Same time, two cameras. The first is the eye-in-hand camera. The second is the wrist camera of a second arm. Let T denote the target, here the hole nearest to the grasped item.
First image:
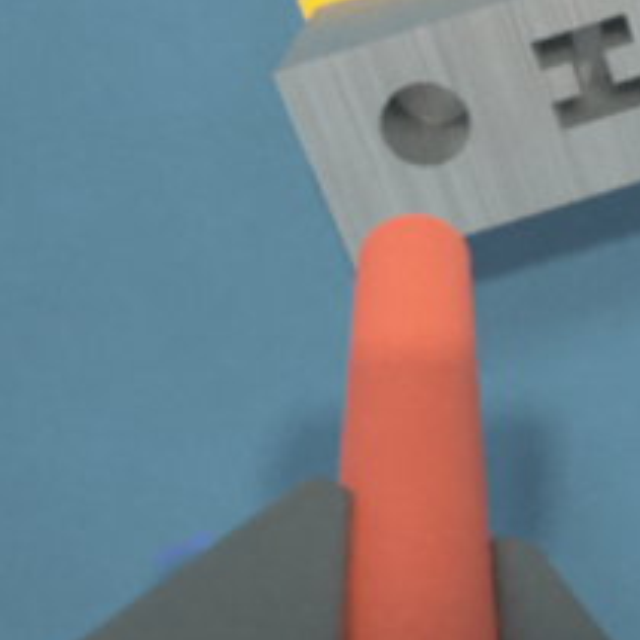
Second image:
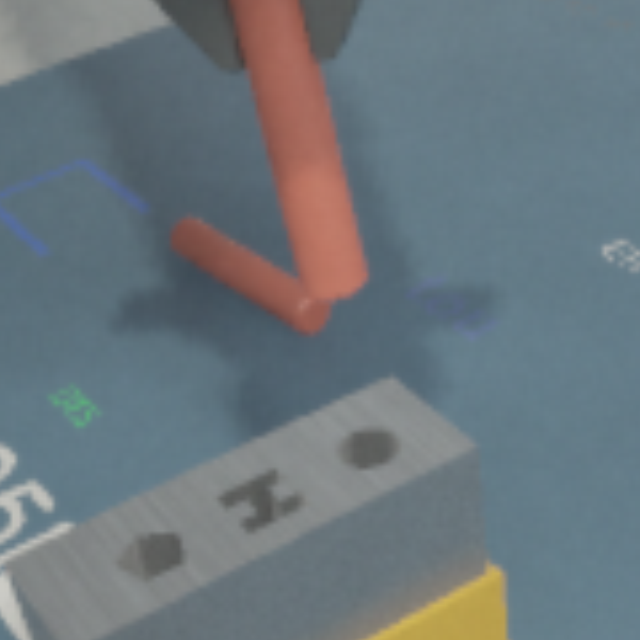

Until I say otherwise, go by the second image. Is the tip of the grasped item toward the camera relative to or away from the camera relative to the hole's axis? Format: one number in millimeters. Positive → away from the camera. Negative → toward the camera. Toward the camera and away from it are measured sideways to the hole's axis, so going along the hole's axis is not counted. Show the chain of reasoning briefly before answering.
The second image: tip at (335,286), hole at (368,448)
The first image: tip at (413,258), hole at (425,124)
Let g be the gap along the axis, d the offset away from the second image's camera, and s the offset to the right in the second image
s ≈ -2.1 mm
In the second image it looks 28.6 mm out along the axis: 0.79 g + 0.61 d = 28.6
In the first image it looks 14.1 mm out along the axis: 0.36 g + 0.93 d + 0.09 s = 14.1
Solving: g = 34.7 mm, d = 1.9 mm
Answer: 1.9
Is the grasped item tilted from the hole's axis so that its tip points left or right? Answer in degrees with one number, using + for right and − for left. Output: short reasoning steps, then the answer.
Tip at (335,286)
50 mm back along its center line: (272,18)
If it were straight, that would be at (304,18)
The difference has a component of 32.5 px left
At about 6.34 px/mm, that's 32.5 / 6.34 = 5.1 mm
Its tail end leans asin(5.1 / 50) = 6° that way, so its tip points right
Answer: 6
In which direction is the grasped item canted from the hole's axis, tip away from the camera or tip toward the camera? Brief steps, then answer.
If it were straight, the grasped item would be seen about 59° from end-on
It's seen about 62° from end-on
Its tail end leans 62 - 59 = 3° away from the camera, so its tip points toward the camera
Answer: toward
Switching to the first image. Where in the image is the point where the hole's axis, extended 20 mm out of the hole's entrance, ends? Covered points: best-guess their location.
(409,184)
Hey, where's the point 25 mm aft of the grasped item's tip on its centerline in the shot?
(412,398)
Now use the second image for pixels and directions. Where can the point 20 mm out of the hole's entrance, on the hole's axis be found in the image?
(357,359)
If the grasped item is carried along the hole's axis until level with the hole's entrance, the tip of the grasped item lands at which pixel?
(356,443)
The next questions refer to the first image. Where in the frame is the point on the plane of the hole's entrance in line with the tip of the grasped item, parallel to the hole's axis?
(439,140)
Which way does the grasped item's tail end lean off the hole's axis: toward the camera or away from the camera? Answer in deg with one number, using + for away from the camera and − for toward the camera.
2
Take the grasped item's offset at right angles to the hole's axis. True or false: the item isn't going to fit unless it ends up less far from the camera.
True
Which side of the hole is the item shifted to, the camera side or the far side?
The far side, 1.7 mm.
